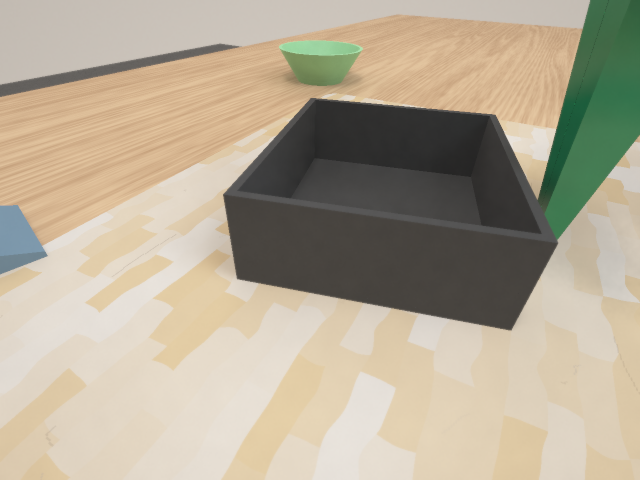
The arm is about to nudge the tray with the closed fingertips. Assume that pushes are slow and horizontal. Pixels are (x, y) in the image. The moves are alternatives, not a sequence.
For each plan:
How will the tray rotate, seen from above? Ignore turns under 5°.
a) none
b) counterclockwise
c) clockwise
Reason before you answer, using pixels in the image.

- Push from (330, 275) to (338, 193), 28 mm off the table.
Center of mass: (384, 195)
Looking along the push, its line passes 25 mm left of the center of mass.
Pushing on the left turns it clockwise.
Answer: c

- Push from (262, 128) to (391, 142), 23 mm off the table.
Center of mass: (384, 195)
Looking along the push, its line passes 58 mm left of the center of mass.
Pushing on the left turns it clockwise.
Answer: c

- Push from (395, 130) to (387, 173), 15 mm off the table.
Center of mass: (384, 195)
The line of the push goes through the center of mass.
That leaves almost no lever to turn it.
Answer: a

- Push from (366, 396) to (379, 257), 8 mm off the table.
Center of mass: (384, 195)
Looking along the push, its line passes 1 mm right of the center of mass.
That leaves almost no lever to turn it.
Answer: a

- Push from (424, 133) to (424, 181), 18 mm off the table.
Center of mass: (384, 195)
Looking along the push, its line passes 21 mm left of the center of mass.
Pushing on the left turns it clockwise.
Answer: c
